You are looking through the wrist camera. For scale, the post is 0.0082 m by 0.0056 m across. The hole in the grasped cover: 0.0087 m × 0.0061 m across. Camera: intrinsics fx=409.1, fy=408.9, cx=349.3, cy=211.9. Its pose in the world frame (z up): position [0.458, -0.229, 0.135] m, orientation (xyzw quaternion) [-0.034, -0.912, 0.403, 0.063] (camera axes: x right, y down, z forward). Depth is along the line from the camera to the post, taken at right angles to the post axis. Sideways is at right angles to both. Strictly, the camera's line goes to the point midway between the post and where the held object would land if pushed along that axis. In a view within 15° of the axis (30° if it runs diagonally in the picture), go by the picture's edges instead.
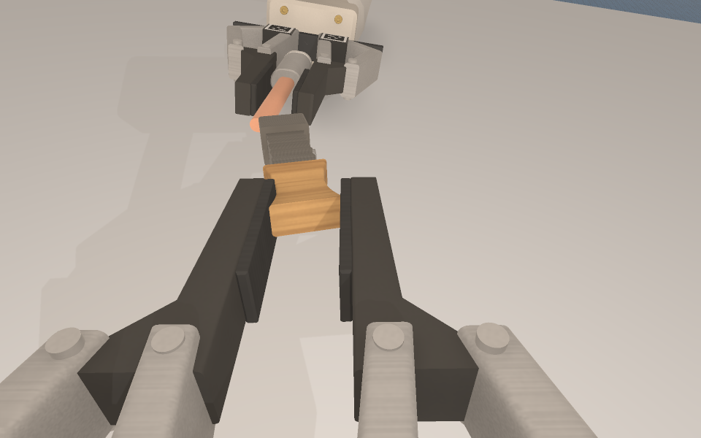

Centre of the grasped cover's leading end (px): (282, 132)
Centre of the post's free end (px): (260, 125)
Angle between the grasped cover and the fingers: 14 degrees
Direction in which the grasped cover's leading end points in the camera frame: [-0.24, -0.49, 0.84]
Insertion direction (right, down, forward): [0.05, -0.56, 0.82]
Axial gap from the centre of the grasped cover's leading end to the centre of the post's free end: 3.6 mm
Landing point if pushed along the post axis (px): (284, 129)
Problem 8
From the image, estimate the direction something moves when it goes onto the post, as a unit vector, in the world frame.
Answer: [-0.18, -0.98, -0.13]
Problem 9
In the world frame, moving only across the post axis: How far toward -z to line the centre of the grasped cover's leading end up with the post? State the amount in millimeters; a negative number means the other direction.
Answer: -0.3
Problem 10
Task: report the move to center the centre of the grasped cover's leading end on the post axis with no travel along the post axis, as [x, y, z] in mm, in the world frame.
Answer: [9.0, -1.7, 0.3]
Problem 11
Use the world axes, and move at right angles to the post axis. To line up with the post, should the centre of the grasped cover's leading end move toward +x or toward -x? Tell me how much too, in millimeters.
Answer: 9.0 mm +x
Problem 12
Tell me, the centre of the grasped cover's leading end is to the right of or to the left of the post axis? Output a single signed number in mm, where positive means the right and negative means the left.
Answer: 8.4
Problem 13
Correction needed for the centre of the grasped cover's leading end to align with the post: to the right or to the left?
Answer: Left
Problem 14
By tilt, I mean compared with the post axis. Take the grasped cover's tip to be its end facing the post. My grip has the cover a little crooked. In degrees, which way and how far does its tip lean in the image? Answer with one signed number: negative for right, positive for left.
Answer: 12°
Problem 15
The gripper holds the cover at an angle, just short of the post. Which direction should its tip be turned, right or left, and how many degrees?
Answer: Right, 12 degrees
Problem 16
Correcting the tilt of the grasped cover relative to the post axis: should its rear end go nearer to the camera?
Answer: No
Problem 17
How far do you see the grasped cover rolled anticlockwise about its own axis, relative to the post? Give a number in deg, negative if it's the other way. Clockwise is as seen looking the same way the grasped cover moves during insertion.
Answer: 9
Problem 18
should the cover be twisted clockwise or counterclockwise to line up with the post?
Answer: clockwise
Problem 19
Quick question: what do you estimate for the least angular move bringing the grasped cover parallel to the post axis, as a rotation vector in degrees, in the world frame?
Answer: [-5, 3, -16]
